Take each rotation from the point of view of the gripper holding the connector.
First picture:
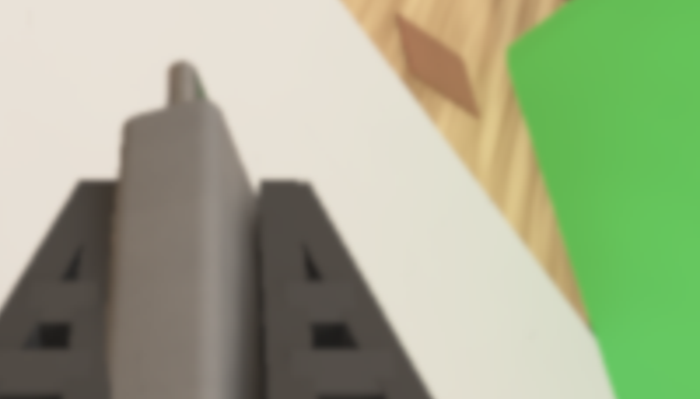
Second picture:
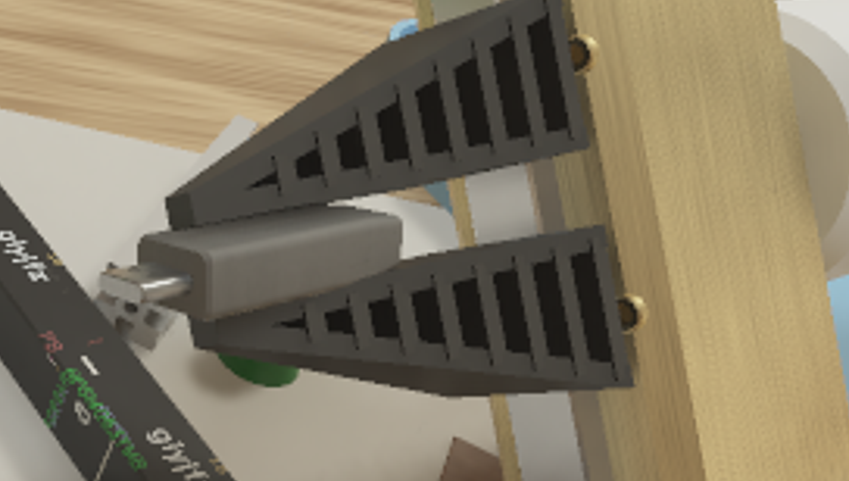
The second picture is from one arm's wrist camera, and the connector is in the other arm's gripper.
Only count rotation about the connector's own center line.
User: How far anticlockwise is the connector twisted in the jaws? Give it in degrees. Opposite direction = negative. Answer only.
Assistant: 18
